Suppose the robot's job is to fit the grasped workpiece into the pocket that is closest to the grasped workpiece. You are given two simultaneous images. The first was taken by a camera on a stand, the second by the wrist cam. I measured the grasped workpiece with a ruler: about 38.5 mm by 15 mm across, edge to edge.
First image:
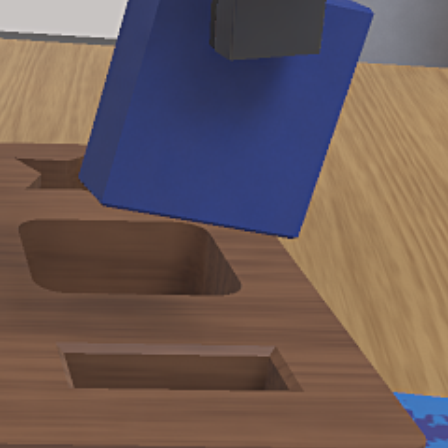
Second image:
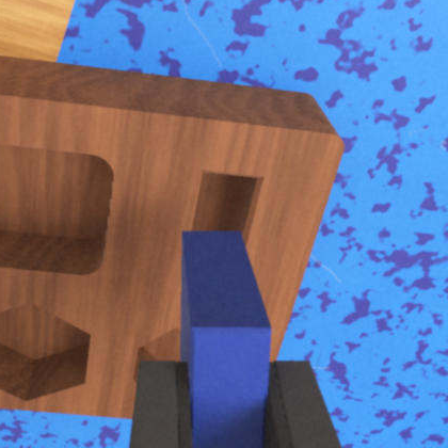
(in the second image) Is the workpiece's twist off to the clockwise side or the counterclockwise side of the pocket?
counterclockwise

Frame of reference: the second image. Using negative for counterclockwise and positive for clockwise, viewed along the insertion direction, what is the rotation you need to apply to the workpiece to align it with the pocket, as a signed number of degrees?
+8°

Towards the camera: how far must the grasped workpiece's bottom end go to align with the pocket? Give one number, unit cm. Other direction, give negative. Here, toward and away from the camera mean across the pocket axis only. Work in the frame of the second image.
-0.17

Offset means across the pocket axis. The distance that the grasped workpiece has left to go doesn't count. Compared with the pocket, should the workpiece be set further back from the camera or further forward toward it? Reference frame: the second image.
Further back

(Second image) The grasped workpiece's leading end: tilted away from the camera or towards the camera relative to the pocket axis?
away

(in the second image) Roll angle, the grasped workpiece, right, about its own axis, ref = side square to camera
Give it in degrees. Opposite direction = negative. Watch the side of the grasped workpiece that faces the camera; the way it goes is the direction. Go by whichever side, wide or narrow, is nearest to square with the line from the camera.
9

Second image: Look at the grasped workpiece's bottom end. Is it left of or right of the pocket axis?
left

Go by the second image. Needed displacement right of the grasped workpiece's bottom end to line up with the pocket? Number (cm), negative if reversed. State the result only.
0.56
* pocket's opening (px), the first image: (176, 366)
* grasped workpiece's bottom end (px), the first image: (186, 210)
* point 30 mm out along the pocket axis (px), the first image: (193, 216)
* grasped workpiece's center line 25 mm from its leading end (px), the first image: (226, 79)
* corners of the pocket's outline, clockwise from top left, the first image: (64, 345), (270, 349), (293, 387), (75, 384)
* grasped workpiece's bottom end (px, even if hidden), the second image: (209, 296)
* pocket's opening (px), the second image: (218, 232)
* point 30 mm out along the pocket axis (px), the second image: (231, 301)
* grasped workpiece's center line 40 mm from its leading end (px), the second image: (226, 406)
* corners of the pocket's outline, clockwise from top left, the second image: (203, 174), (258, 180), (232, 284), (182, 279)
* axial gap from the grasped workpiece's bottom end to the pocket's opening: 2.90 cm
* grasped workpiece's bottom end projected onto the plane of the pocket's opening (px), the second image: (200, 230)
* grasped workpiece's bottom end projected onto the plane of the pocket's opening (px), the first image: (169, 353)

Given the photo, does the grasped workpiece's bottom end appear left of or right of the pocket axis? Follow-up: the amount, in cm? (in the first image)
left, 0.15 cm

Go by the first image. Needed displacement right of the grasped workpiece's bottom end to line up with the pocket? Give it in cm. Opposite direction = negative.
0.15
